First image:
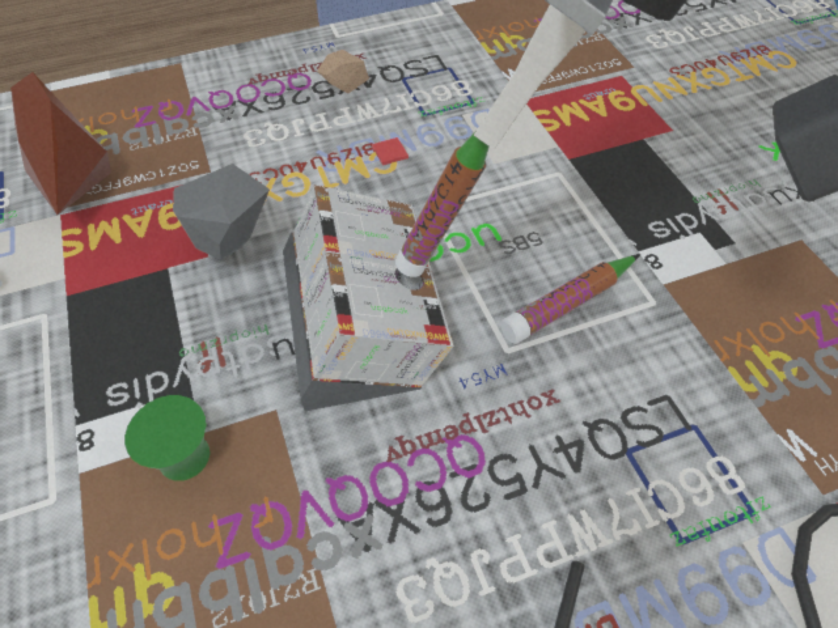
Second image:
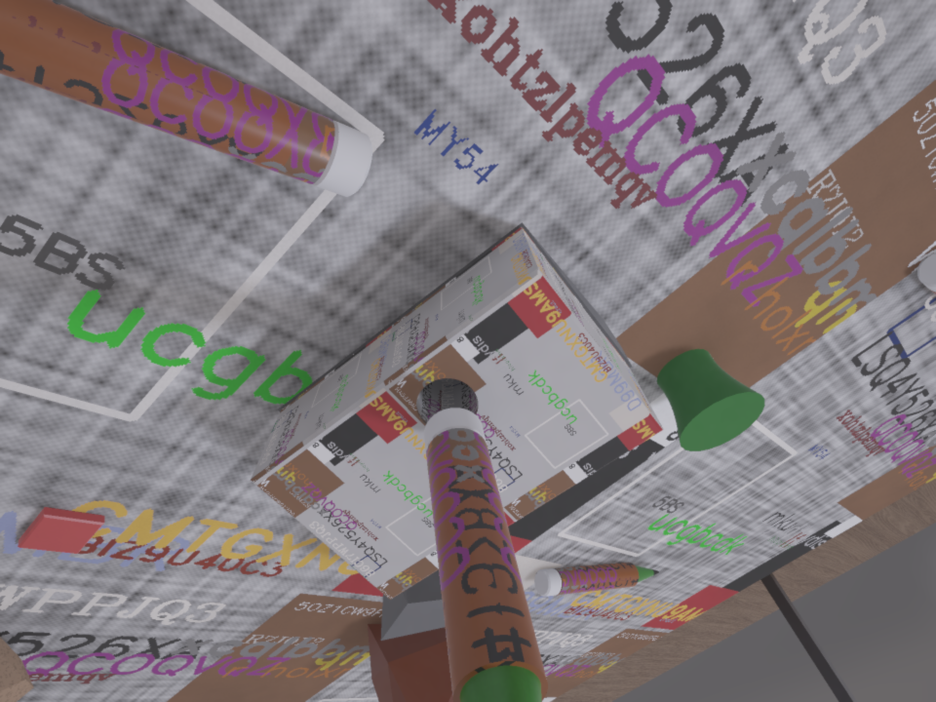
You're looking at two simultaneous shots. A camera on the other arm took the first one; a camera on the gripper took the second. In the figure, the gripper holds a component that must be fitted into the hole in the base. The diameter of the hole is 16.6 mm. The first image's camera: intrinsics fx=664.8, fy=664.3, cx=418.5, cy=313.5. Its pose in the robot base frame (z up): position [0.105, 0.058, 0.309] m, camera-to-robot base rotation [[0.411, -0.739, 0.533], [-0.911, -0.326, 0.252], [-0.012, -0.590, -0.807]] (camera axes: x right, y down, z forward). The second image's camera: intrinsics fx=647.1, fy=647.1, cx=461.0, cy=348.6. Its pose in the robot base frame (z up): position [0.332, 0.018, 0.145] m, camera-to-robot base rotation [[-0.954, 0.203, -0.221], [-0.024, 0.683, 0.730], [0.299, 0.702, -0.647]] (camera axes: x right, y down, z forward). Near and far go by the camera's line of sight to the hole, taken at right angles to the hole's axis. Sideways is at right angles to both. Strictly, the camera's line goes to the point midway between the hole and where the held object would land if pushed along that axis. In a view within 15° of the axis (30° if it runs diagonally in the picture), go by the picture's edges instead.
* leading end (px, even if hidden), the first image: (408, 266)
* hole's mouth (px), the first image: (409, 277)
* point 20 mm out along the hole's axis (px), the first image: (426, 251)
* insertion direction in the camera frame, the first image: [-0.43, 0.61, 0.67]
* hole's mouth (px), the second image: (447, 405)
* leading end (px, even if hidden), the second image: (453, 430)
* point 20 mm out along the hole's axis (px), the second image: (447, 448)
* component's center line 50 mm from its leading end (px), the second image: (480, 578)
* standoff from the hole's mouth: 7.1 mm
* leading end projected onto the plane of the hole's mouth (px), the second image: (452, 416)
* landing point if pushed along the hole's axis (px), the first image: (403, 275)
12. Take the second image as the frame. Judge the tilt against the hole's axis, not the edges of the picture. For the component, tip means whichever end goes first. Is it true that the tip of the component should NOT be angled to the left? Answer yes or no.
yes
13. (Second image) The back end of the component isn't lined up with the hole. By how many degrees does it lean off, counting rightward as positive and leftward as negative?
+5°
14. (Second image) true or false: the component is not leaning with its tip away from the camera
true
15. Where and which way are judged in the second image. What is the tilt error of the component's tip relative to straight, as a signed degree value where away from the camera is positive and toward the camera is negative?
-2°
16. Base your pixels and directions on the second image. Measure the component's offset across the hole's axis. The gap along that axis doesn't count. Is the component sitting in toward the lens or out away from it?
out
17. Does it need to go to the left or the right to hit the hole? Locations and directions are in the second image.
left
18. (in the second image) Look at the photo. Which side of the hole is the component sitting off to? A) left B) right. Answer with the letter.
B
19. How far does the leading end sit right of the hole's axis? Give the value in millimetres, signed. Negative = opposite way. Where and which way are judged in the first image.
-3.5
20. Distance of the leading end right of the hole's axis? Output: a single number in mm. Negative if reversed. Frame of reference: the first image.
-3.5
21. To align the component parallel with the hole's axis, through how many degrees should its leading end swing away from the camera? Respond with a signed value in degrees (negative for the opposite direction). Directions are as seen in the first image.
-5
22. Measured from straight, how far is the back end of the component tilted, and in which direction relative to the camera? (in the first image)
5°, toward the camera
